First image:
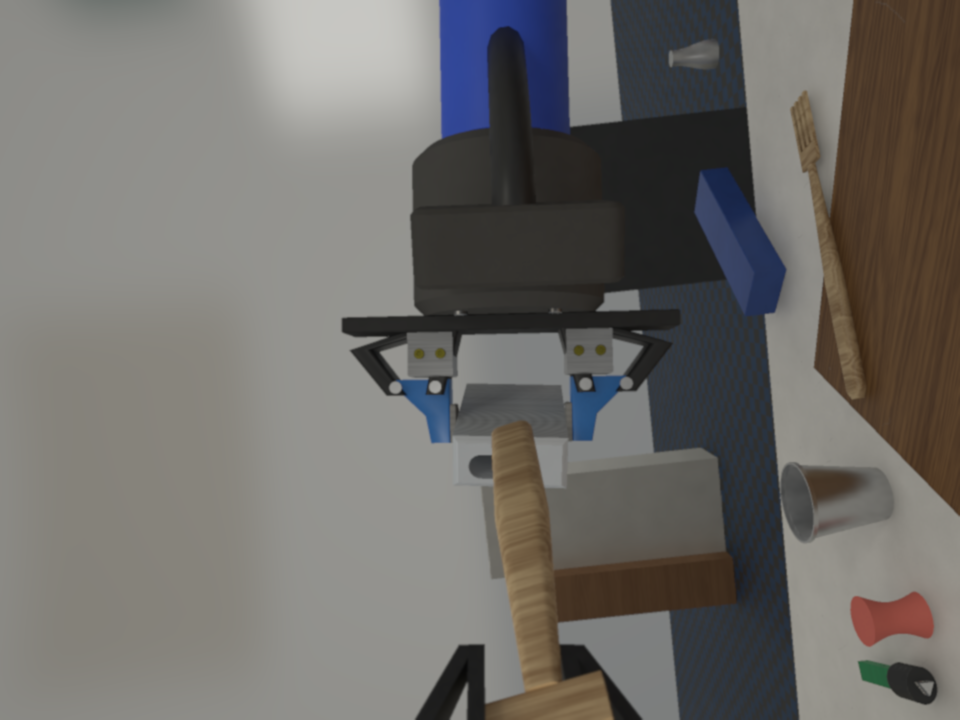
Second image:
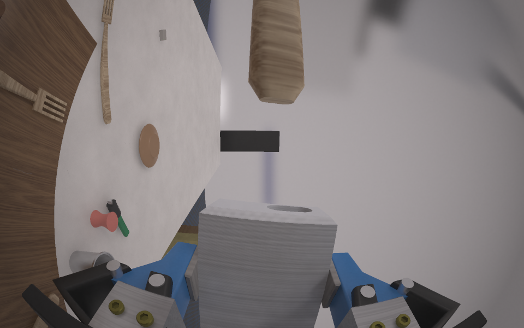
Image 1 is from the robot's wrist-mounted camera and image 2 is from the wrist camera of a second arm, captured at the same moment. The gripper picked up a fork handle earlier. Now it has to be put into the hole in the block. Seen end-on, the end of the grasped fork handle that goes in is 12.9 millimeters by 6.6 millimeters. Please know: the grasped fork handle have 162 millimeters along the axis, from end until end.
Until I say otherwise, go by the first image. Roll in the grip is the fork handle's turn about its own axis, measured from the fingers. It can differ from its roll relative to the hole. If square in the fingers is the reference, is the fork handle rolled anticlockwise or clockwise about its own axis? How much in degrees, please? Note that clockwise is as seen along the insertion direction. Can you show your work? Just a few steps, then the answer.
Across its leading end, its midline runs from (499, 432) to (523, 425)
Square in the fingers, that would run from (498, 429) to (523, 429)
So it's rolled about 18° anticlockwise
Final answer: Anticlockwise, 18°

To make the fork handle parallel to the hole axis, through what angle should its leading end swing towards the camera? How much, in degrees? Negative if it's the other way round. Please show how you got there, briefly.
Leading end at (511, 429)
50 mm back along its center line: (519, 494)
If it were straight, that would be at (506, 500)
The difference has a component of 7.5 px nearer to the camera
At about 3.68 px/mm, that's 7.5 / 3.68 = 2.0 mm
Its back end leans asin(2.0 / 50) = 2° that way, so its leading end points further from the camera
Final answer: 2

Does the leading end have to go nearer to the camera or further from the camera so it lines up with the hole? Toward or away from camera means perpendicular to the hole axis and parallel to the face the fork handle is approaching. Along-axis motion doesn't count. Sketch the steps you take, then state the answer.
The first image: leading end at (511, 429), hole at (490, 467)
The second image: leading end at (276, 100), hole at (289, 208)
Let g be the gap along the axis, d the offset away from the first image's camera, and s the offset to the right in the first image
s ≈ 5.7 mm
In the first image it looks -12.4 mm out along the axis: 0.4 g + 0.91 d - 0.02 s = -12.4
In the second image it looks 22.2 mm out along the axis: 0.98 g + 0.19 d - 0.01 s = 22.2
Solving: g = 27.7 mm, d = -25.7 mm
Final answer: Further

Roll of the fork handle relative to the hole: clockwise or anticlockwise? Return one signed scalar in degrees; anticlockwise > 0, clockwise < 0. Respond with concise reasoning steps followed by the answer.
Across its leading end, its midline runs from (499, 432) to (523, 425)
Matched to the hole, that would run from (498, 429) to (523, 429)
So it's rolled about 18° anticlockwise
Final answer: 18

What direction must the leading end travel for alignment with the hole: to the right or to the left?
Left

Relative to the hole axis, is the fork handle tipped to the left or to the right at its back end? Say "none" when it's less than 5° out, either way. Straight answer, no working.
none

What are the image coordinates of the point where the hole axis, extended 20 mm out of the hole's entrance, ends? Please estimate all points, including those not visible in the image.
(487, 491)

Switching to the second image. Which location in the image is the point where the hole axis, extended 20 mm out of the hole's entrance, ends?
(295, 149)

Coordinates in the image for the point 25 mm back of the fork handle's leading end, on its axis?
(276, 13)

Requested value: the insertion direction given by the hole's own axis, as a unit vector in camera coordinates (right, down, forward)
[-0.09, 1.00, -0.04]

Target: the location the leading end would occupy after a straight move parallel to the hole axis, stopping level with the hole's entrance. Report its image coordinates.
(265, 228)

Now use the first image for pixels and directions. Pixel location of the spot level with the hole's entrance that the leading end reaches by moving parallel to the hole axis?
(513, 401)
